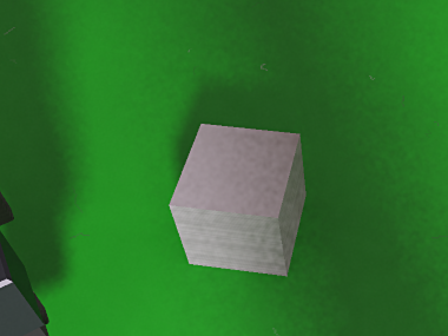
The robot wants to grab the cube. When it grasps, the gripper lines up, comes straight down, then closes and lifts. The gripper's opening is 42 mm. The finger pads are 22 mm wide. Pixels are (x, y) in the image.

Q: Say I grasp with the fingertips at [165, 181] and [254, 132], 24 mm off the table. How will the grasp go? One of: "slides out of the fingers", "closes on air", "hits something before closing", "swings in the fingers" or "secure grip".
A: slides out of the fingers
